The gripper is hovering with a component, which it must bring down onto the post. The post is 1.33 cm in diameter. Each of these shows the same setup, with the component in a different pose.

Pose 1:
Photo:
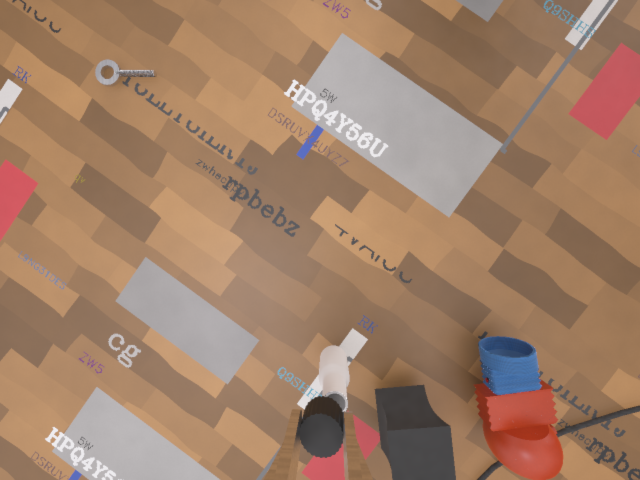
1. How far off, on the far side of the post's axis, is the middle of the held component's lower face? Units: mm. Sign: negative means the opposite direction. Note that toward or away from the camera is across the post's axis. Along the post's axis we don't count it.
-0.5
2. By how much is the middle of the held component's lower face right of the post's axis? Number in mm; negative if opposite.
-5.6
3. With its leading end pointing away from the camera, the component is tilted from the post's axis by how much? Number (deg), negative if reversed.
1

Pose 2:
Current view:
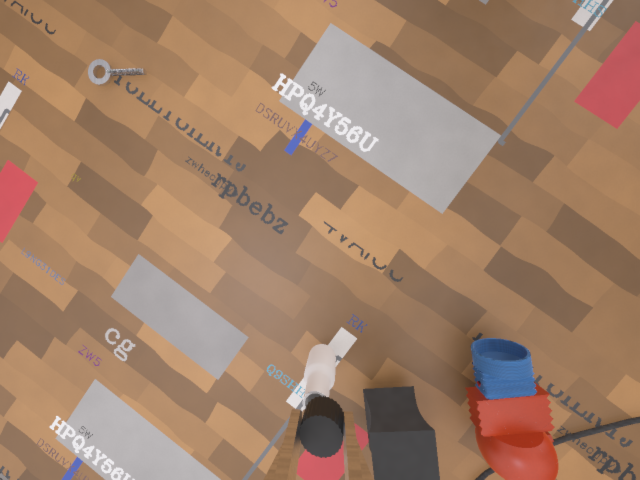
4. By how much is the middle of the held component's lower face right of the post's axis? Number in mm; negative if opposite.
4.8
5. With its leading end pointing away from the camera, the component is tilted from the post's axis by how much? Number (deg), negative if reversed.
-2

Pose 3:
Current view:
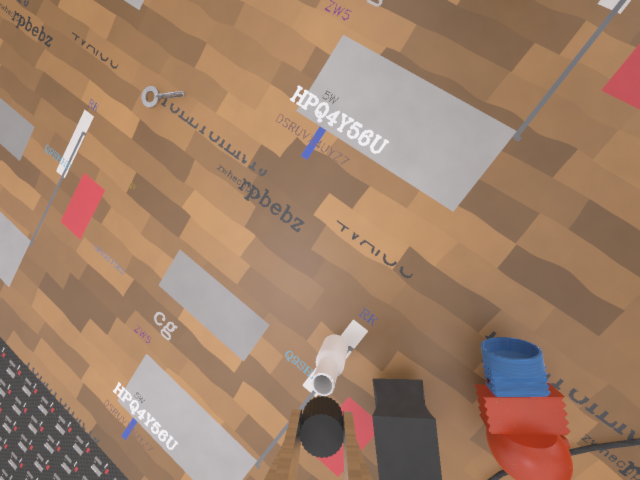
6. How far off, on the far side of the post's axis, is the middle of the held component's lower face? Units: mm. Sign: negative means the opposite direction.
0.6
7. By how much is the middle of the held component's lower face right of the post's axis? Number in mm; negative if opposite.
4.6
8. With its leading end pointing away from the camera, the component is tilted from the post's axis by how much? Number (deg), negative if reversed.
4
